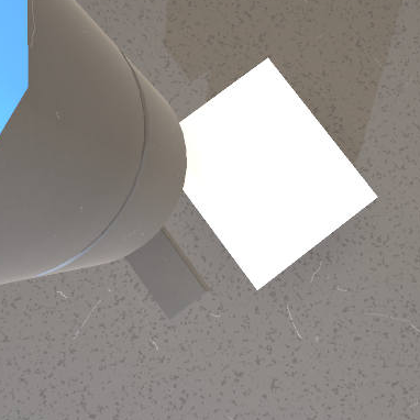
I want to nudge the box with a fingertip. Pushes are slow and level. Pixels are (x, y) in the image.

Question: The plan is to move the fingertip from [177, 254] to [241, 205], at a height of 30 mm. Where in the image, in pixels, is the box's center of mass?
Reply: [267, 183]

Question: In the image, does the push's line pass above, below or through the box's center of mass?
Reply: Through it

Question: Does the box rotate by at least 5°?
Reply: No
